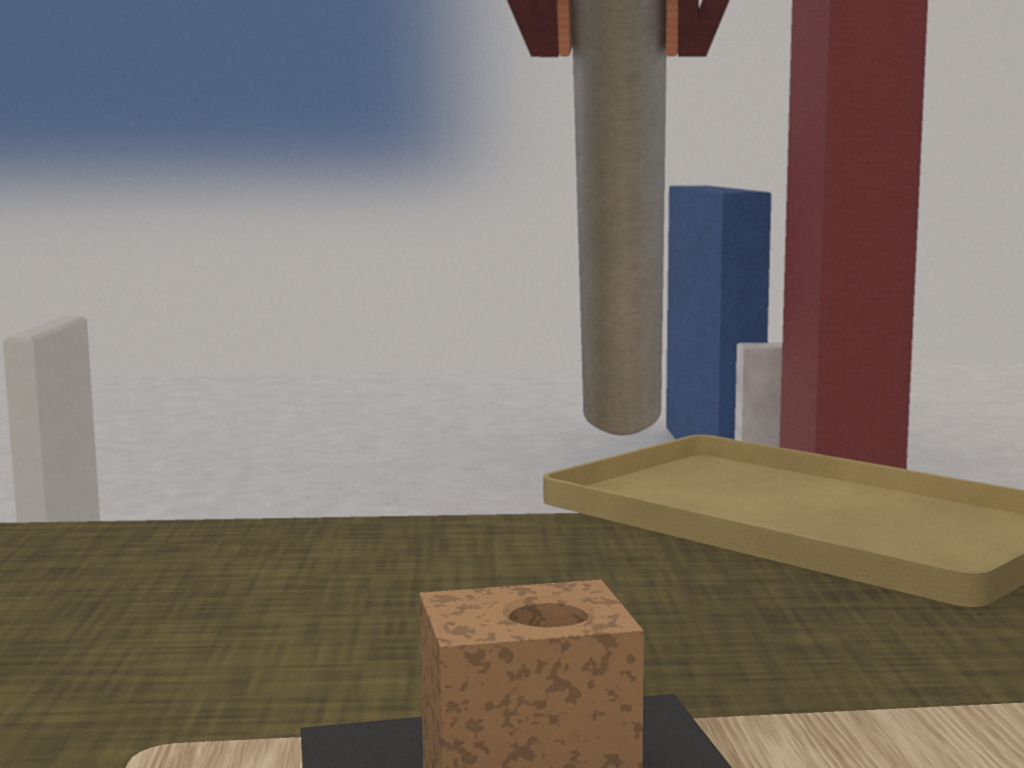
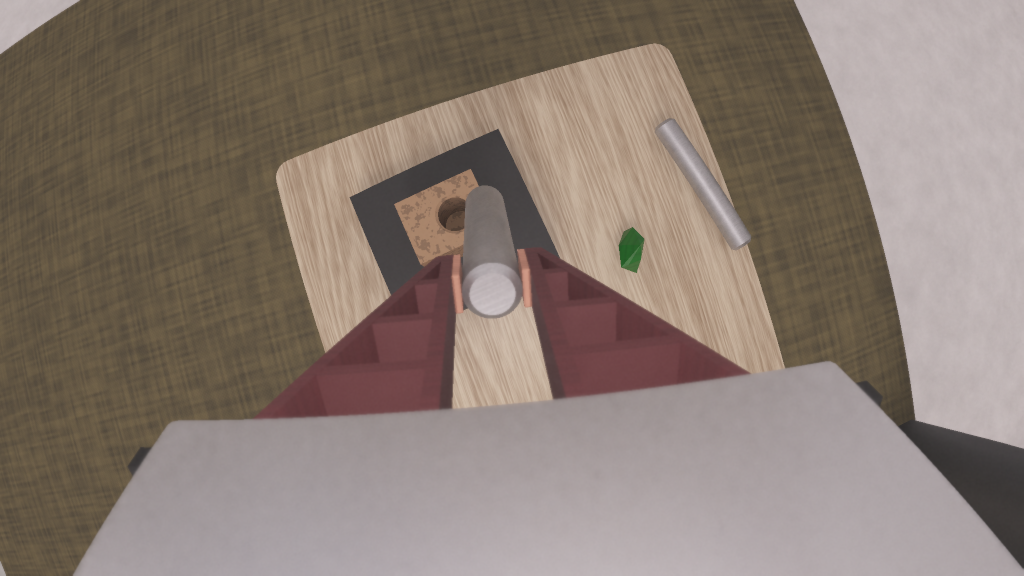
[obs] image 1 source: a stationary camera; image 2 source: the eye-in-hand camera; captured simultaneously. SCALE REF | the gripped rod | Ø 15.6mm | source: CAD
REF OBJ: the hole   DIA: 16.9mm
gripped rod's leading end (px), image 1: (622,417)
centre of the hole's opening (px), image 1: (548,610)
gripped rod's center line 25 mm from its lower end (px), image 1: (621,313)
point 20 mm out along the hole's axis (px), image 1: (548,519)
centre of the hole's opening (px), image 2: (454,213)
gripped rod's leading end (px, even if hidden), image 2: (484,202)
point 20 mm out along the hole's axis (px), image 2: (451,205)
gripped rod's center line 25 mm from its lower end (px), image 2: (486,220)
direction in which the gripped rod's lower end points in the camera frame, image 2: [-0.07, -0.39, 0.92]
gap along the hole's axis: 43.2 mm
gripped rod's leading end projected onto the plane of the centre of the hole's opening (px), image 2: (487,220)
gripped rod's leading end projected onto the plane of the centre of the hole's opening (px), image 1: (620,622)

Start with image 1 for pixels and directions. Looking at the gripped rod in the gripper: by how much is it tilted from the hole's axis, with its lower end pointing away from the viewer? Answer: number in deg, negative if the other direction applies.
26

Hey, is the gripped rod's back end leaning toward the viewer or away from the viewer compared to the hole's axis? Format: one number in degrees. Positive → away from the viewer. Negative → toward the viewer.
-26

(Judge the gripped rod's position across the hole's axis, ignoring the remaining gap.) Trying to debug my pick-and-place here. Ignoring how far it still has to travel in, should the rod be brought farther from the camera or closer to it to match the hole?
Farther

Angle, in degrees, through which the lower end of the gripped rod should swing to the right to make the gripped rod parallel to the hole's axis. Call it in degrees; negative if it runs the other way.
-1
